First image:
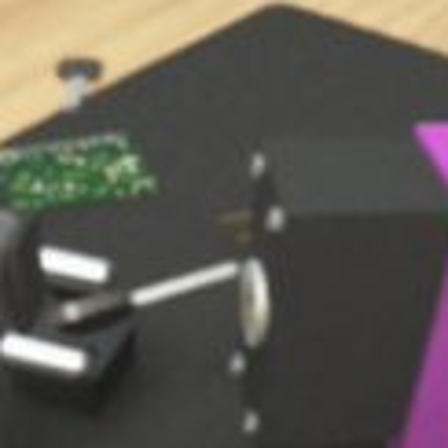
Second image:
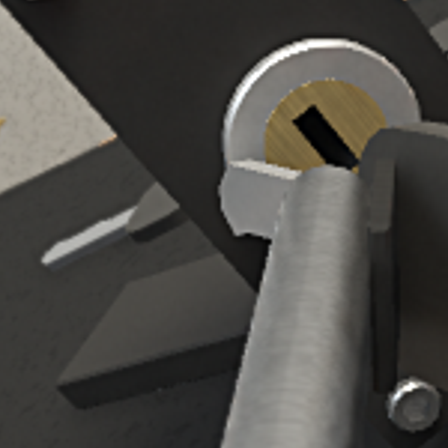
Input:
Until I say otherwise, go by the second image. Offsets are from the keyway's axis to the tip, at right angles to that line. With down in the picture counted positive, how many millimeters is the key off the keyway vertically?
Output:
5.3 mm
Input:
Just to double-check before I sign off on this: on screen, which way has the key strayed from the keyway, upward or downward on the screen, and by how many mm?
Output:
Downward, 5.3 mm
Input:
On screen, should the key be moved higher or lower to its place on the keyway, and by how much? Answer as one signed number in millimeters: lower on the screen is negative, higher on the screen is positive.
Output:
+5.3 mm
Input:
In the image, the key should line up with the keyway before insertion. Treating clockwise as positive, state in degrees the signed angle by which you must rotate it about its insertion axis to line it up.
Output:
-34.7°
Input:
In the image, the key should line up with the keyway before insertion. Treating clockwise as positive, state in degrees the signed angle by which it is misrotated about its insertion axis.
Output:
+34.7°
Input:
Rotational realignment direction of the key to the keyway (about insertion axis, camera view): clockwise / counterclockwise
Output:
counterclockwise
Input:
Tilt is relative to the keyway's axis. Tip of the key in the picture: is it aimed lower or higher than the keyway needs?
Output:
lower
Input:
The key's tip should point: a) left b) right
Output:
b
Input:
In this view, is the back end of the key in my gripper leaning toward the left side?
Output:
No
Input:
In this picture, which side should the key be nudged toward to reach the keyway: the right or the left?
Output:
It should be nudged toward the right.
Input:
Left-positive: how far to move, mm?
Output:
-11.3 mm
